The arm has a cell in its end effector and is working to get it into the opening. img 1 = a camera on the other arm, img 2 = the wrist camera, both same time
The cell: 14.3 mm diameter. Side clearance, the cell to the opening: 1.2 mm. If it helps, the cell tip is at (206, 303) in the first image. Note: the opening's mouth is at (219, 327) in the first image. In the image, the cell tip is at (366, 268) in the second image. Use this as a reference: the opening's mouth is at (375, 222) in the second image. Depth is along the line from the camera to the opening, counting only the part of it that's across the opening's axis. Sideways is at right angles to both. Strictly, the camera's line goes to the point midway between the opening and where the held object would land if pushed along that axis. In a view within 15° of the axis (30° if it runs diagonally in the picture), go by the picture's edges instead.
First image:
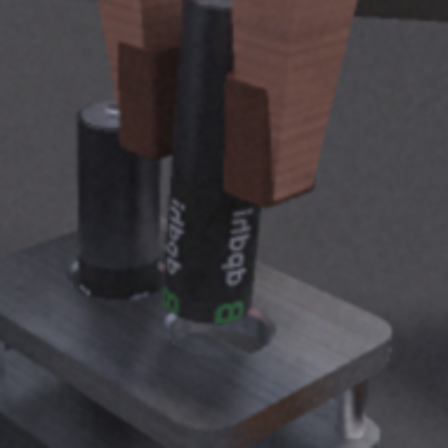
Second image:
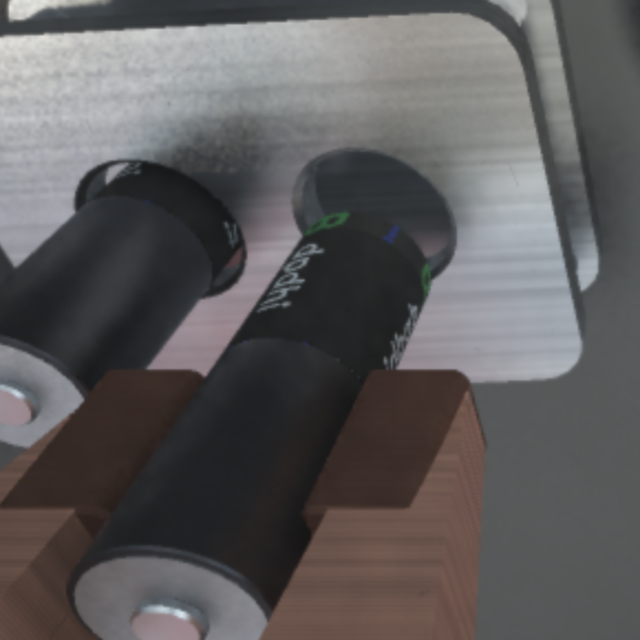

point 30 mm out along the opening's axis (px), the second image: (280, 384)
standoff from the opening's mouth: 5.3 mm
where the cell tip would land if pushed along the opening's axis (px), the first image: (205, 332)
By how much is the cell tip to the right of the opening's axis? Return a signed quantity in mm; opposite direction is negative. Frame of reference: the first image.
-2.2
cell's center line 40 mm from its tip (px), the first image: (226, 63)
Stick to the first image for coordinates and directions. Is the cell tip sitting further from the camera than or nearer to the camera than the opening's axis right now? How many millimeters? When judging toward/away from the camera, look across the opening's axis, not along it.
nearer, 1.8 mm
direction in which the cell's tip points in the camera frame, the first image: [-0.05, 0.91, 0.41]
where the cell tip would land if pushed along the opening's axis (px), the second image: (379, 244)
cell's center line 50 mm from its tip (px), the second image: (174, 617)
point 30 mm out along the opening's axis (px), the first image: (227, 156)
